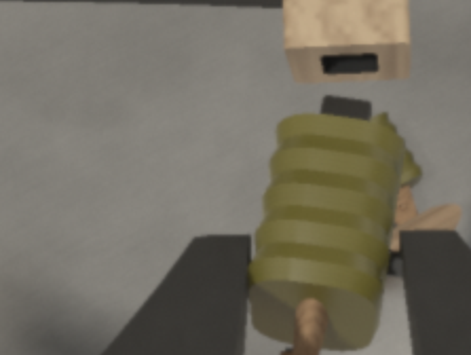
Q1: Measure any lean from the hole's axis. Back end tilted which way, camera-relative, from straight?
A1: Toward the camera.

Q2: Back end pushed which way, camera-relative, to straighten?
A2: Away from the camera.

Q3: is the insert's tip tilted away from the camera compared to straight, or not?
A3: yes

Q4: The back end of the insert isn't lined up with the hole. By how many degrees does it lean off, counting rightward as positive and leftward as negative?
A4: -10°

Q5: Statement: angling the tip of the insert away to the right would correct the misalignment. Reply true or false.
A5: false

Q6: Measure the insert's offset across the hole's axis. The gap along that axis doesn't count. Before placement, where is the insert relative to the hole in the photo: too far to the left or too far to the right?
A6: It's too far to the left.

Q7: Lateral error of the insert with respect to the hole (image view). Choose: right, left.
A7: Left

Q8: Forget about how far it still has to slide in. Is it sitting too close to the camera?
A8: Yes

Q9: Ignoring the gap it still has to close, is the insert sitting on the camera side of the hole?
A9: Yes
